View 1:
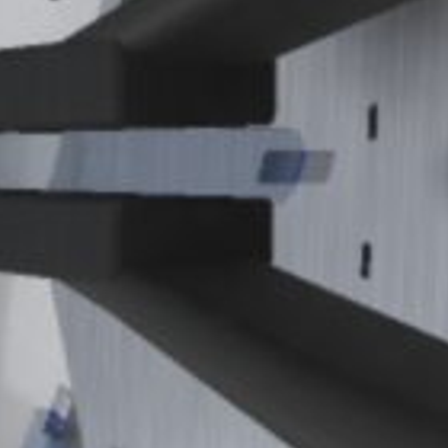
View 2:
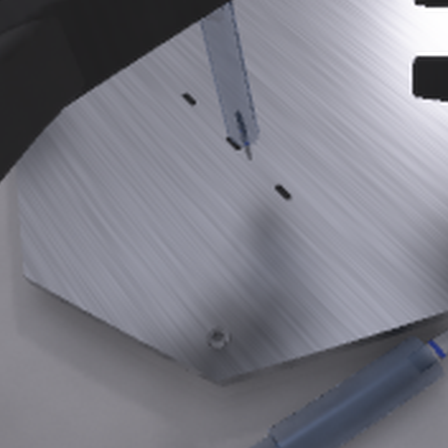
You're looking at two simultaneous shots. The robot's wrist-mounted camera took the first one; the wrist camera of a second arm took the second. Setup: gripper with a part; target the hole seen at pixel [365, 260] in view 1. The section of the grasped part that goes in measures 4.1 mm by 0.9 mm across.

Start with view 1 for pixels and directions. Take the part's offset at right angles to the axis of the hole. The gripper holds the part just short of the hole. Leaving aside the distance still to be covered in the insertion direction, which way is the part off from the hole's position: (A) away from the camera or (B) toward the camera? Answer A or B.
B
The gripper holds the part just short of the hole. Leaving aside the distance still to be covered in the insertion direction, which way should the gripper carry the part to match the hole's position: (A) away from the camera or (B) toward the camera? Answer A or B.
A
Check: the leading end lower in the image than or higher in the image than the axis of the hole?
higher
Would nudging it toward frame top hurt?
Yes
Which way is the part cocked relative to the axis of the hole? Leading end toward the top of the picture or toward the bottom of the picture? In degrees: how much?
0°
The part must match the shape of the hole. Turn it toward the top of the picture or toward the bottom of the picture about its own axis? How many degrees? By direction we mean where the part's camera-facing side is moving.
Unclear from this view: somewhere between 30° up and 2° up. I'd look again from closer, or from another side.
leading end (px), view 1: [329, 167]
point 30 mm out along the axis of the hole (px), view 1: [170, 266]
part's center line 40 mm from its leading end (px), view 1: [45, 166]
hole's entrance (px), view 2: [233, 143]
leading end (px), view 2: [247, 152]
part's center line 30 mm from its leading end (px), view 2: [221, 35]
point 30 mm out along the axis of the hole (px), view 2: [206, 36]
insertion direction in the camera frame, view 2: [0.09, 0.70, 0.70]
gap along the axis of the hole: 10 mm
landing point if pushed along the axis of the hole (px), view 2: [255, 183]
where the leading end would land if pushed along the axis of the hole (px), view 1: [389, 167]
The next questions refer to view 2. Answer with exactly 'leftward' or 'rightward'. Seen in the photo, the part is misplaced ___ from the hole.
rightward
